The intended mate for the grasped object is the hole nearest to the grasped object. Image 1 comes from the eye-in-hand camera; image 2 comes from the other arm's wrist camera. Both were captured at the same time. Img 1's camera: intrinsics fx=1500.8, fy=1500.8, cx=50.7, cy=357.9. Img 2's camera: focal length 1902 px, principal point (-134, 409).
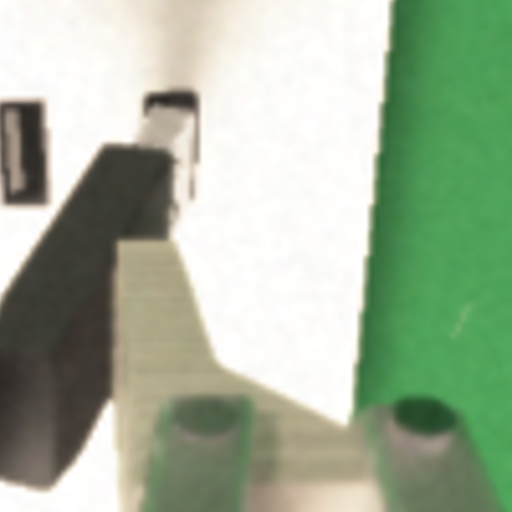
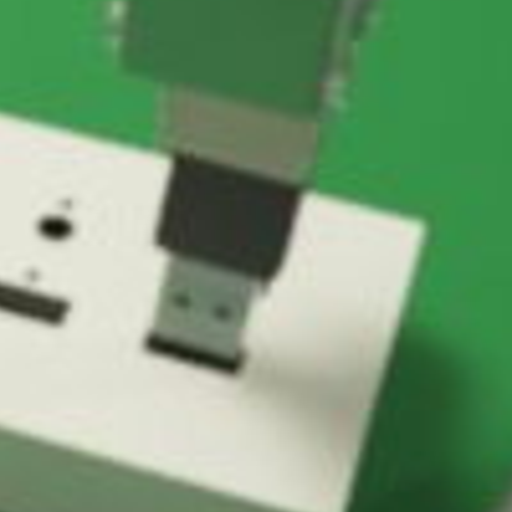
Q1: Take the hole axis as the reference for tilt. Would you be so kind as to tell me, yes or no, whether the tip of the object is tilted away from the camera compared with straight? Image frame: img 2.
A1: No

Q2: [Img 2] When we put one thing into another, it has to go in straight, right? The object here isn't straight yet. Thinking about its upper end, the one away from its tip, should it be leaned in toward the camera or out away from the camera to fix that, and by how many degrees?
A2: In toward the camera, 20 degrees.

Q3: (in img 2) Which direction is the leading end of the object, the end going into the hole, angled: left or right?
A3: left

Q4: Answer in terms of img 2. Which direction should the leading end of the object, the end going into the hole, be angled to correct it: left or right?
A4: right

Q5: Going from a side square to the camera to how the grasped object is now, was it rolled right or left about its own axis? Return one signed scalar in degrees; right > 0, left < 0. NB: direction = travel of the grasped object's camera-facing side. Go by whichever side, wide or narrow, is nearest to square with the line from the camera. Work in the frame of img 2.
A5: -7

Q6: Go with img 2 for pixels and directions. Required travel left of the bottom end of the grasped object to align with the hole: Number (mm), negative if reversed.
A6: 0.0

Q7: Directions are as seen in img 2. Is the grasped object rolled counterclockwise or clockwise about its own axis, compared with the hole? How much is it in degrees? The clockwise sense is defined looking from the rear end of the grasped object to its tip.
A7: 2 deg clockwise

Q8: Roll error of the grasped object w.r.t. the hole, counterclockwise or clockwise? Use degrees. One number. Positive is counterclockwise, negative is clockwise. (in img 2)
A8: -2
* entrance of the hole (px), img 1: (169, 149)
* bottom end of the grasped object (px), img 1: (171, 159)
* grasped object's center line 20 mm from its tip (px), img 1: (111, 260)
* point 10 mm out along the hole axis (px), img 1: (176, 199)
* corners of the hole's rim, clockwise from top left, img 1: (146, 97), (193, 95), (191, 198), (147, 200)
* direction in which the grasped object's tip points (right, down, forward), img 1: [0.34, -0.57, 0.75]
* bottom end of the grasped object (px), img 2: (195, 338)
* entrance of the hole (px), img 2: (193, 350)
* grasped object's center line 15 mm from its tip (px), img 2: (222, 235)
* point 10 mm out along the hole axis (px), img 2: (204, 296)
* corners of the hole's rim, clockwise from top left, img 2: (153, 325), (243, 350), (234, 375), (143, 349)
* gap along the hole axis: 2.2 mm
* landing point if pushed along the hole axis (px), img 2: (193, 350)
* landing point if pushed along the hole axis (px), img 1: (169, 148)
